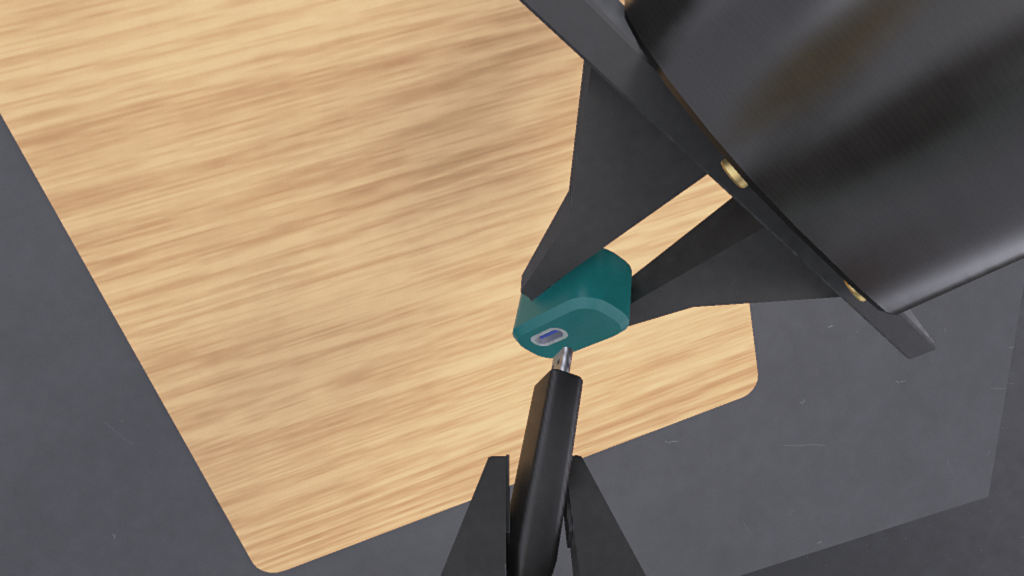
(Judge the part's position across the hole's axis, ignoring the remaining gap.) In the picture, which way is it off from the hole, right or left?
right

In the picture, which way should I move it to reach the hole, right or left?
left

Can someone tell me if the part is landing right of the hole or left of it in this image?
It's landing right of it.

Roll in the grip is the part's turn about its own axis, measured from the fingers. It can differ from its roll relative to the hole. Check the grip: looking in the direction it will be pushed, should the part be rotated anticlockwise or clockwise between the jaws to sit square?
It should be rotated anticlockwise between the jaws.

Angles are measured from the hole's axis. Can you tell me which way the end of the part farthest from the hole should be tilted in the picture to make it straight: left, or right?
Right

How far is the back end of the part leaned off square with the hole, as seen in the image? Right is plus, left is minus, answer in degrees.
-2°

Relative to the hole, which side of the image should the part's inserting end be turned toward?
Left

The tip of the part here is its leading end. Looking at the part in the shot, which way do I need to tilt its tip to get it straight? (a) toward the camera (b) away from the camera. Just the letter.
b

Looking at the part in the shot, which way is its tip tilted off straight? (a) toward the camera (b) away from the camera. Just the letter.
a

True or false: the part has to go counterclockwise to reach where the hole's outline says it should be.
False.

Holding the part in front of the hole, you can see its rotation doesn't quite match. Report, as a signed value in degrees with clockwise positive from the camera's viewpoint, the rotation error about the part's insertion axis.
-21 degrees

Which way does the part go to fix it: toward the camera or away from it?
Away from the camera, 2.7 mm.

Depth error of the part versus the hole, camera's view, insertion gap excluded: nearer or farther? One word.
nearer
